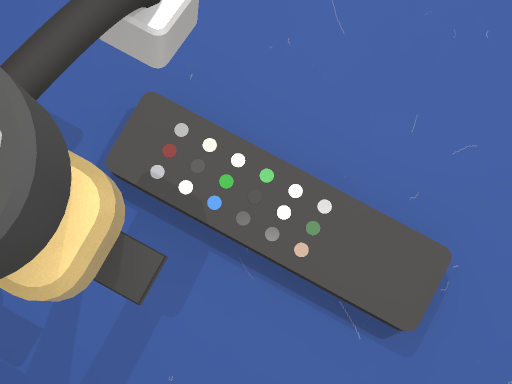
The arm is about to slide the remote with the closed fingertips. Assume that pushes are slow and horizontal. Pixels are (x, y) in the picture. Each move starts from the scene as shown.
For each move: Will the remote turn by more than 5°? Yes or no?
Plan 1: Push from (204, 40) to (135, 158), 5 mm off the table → Yes
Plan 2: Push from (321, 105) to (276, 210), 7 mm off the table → No
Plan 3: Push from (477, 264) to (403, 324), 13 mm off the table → Yes
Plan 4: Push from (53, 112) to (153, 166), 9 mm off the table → No
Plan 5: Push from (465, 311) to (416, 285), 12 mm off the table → No
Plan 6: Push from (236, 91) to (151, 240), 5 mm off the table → Yes
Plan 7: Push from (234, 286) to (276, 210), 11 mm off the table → No
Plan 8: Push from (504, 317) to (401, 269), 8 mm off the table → No
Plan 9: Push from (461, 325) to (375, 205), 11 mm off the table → Yes
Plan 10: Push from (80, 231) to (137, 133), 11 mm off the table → Yes
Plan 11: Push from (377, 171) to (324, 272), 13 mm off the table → Yes
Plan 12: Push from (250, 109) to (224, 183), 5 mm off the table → Yes
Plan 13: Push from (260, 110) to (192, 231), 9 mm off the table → Yes
